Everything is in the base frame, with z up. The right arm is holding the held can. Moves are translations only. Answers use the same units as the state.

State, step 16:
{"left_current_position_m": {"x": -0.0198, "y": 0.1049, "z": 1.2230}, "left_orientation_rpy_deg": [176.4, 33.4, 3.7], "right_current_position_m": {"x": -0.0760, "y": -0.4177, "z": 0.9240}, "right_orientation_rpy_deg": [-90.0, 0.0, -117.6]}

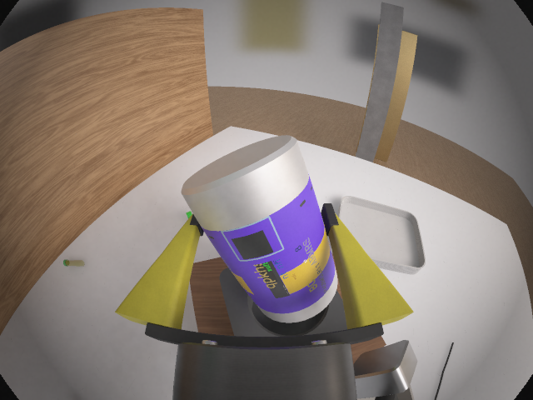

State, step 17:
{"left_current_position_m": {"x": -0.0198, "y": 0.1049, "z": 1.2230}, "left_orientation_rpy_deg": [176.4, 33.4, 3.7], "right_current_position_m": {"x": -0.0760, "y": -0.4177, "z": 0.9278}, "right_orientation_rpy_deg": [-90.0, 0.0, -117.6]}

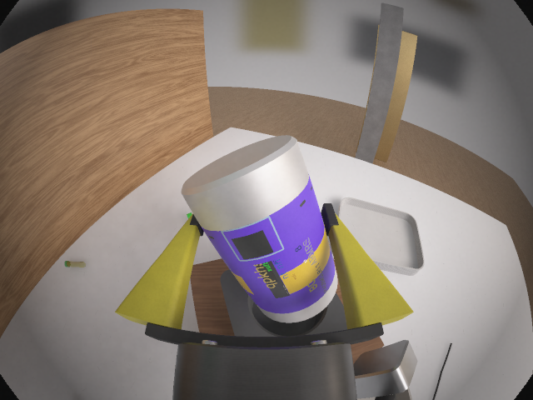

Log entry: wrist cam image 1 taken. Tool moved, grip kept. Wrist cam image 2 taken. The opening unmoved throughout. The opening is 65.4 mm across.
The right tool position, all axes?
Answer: {"x": -0.0760, "y": -0.4177, "z": 0.9278}
